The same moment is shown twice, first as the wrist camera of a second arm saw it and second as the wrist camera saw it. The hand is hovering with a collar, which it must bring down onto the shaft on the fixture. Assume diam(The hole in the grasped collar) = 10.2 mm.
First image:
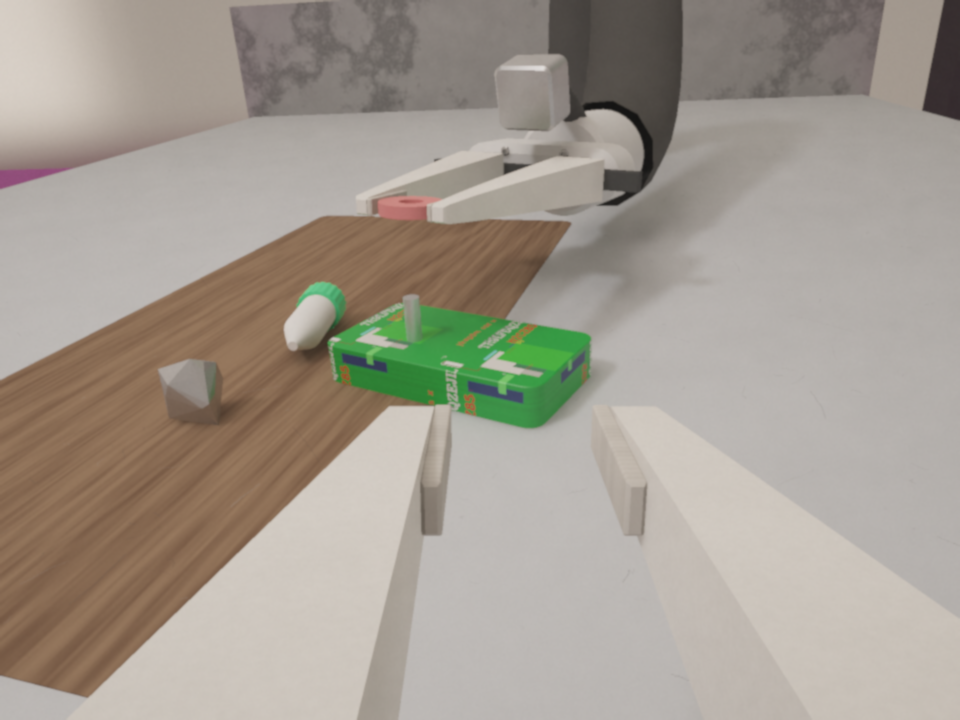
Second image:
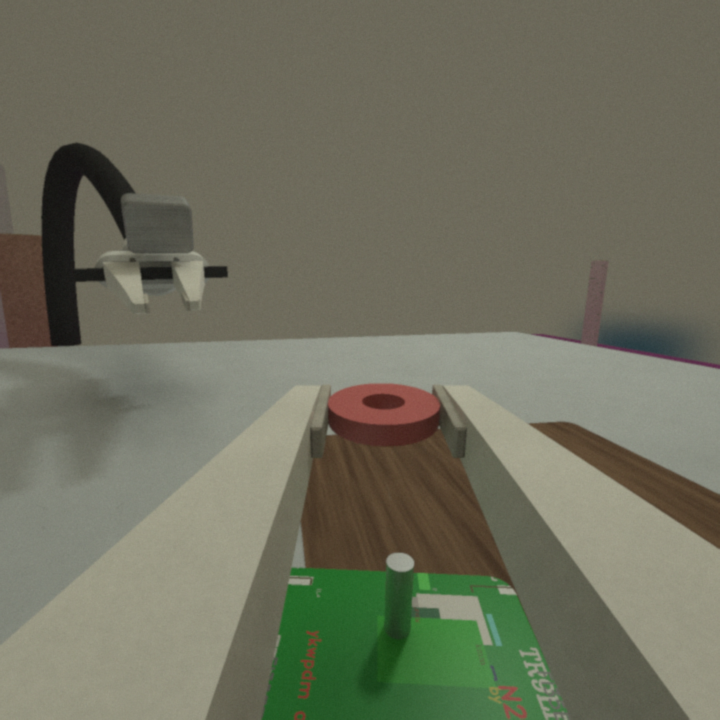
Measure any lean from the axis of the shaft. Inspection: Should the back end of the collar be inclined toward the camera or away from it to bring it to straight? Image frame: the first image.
The back end should be inclined 3° toward the camera.
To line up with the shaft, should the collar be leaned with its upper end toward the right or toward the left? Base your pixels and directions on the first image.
Its upper end should be leaned toward the left.
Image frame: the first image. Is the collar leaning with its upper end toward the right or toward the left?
Its upper end is leaning toward the right.
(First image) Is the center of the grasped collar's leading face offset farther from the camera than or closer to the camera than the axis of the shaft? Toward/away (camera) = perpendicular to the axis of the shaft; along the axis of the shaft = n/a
Closer
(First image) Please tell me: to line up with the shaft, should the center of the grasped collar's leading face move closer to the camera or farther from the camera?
Farther
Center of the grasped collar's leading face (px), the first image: (411, 214)
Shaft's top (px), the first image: (410, 297)
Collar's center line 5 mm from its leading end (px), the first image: (411, 201)
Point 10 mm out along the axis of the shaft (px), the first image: (408, 275)
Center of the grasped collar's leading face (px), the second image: (383, 421)
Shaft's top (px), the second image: (400, 561)
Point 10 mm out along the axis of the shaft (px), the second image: (401, 526)
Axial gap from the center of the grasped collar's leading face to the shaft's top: 36.7 mm
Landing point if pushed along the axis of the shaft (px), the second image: (378, 557)
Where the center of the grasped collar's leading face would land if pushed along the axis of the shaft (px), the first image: (419, 300)
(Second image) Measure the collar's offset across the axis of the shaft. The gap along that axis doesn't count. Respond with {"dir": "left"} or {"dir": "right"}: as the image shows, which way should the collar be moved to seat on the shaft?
{"dir": "right"}
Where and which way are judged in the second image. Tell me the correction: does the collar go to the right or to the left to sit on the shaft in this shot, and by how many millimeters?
To the right, 5.5 millimeters
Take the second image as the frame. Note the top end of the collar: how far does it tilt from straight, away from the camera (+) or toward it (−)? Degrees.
-4°
